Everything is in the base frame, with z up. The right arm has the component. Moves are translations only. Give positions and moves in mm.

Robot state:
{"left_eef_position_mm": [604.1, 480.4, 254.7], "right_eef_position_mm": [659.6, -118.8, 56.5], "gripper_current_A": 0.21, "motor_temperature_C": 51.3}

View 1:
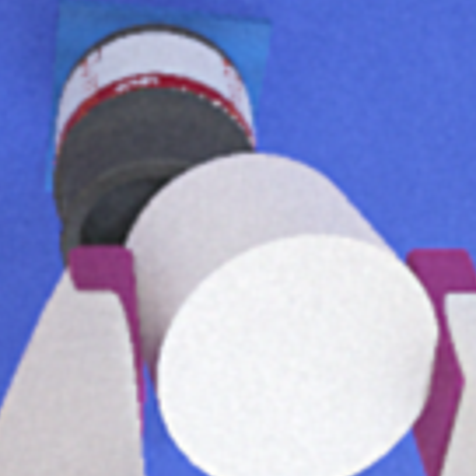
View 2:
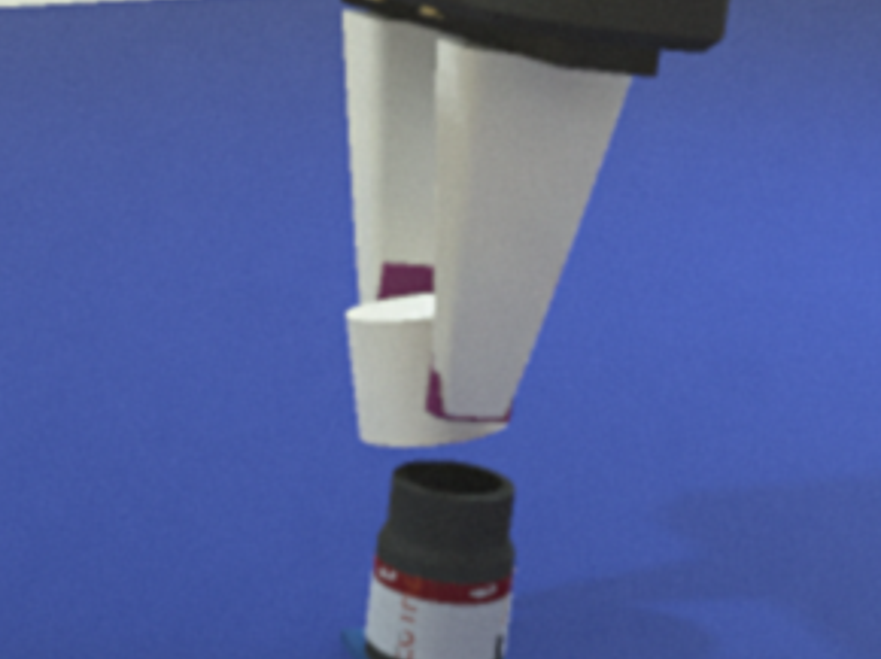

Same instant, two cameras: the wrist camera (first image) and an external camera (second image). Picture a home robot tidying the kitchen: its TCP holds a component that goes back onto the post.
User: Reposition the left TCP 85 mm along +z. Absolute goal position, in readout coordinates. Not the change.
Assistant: [604.1, 480.4, 339.7]
